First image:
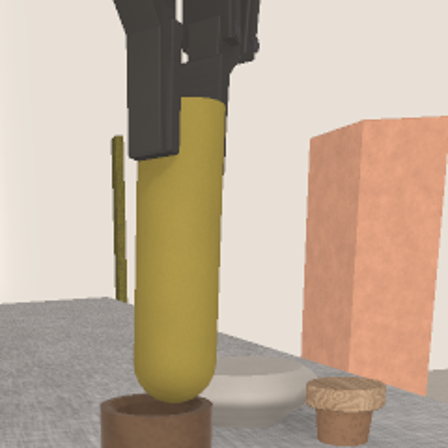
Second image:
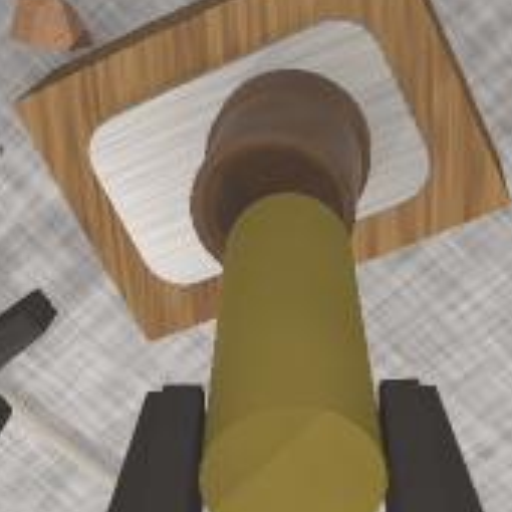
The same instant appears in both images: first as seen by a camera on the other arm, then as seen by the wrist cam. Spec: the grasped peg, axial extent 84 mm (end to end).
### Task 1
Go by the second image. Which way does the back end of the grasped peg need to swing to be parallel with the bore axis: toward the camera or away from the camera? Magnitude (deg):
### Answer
Away, 2.9 degrees
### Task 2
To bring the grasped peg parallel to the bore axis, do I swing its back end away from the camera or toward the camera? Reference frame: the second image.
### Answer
Away
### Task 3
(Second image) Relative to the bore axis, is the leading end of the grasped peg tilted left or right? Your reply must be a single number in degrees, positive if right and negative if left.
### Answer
-6.0
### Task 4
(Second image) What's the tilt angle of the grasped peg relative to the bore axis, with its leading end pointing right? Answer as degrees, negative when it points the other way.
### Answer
-6.0
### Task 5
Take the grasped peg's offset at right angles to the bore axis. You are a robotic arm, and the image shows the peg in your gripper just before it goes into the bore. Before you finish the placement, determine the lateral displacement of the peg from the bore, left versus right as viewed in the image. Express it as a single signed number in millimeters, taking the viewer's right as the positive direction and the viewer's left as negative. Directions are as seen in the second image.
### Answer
+4.2 mm
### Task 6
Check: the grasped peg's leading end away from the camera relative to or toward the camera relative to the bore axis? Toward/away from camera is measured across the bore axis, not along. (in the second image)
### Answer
Away
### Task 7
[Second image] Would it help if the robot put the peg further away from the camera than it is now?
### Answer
No
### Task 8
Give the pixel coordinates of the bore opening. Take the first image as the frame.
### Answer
(155, 404)
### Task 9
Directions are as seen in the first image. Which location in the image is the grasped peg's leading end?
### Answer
(173, 402)
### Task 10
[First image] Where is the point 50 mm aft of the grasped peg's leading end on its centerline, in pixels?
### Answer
(177, 233)
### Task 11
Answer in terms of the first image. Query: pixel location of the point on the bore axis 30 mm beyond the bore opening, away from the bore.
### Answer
(153, 305)
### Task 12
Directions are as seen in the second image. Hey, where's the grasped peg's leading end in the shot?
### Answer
(287, 231)
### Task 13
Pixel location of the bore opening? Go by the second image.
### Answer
(272, 210)
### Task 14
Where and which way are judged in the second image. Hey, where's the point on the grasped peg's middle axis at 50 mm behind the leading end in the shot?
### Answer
(290, 355)
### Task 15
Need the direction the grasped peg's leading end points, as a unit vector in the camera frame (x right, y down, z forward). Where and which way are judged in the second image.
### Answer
[0.01, -0.32, 0.95]
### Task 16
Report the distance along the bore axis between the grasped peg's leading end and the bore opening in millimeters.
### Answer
0.4 mm
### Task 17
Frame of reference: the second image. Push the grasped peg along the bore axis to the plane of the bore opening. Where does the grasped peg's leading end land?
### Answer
(288, 230)
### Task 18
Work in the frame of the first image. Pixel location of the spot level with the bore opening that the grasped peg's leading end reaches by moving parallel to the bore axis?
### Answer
(173, 403)
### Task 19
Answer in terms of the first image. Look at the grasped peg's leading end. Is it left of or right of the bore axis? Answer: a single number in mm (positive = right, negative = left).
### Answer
5.5
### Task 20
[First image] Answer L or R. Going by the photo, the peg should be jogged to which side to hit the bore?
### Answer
L
